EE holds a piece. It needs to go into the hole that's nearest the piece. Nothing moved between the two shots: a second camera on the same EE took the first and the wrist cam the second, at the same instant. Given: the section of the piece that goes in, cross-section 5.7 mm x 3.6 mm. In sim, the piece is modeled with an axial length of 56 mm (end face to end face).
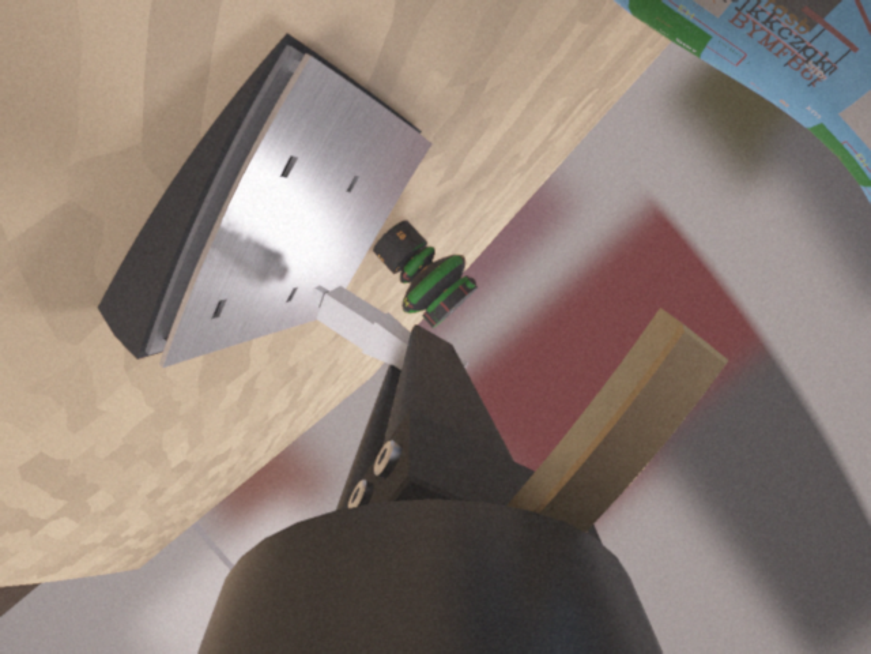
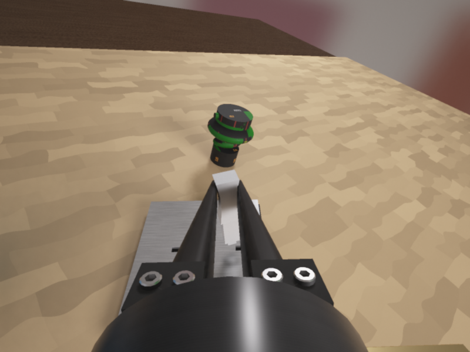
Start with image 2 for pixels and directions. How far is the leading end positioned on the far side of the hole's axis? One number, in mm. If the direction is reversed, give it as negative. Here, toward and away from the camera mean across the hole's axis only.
-1.1
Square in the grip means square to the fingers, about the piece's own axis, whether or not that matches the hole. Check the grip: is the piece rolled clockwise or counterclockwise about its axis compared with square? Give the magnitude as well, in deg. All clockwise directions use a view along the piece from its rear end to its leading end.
Hard to tell from this view: probably between 9 degrees counterclockwise and 43 degrees counterclockwise. A closer look or another angle would help.
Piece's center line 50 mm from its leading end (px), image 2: (226, 186)
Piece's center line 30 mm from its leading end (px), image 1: (386, 339)
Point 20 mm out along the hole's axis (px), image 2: (240, 228)
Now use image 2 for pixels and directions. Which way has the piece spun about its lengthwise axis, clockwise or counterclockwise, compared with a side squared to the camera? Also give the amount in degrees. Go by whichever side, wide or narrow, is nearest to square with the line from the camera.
Unclear from this view: somewhere between 0 degrees and 34 degrees counterclockwise. A closer look or another angle would help.
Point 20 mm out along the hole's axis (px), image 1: (335, 327)
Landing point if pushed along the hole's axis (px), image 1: (298, 280)
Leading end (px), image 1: (314, 292)
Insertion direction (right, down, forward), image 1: [-0.81, -0.57, 0.12]
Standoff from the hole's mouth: 7.4 mm
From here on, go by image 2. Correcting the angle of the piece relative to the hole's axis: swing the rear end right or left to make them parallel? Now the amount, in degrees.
Right, 3 degrees
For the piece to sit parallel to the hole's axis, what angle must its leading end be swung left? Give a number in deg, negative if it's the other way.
3
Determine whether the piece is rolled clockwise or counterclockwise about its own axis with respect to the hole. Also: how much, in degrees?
Can't tell exactly from this view: probably between 4 degrees counterclockwise and 39 degrees counterclockwise. I'd look again from closer, or from another side.
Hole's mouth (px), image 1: (292, 294)
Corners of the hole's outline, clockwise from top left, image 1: (293, 287), (298, 287), (291, 301), (285, 302)
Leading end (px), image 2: (231, 242)
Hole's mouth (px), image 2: (239, 248)
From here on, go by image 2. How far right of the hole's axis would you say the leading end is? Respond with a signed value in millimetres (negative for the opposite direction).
-5.7
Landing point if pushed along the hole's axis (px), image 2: (231, 249)
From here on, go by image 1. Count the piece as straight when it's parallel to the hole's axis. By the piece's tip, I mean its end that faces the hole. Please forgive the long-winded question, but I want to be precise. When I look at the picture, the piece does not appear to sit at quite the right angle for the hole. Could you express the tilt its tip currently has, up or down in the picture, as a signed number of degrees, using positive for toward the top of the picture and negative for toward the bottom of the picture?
-3°
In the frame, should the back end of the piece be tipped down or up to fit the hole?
down
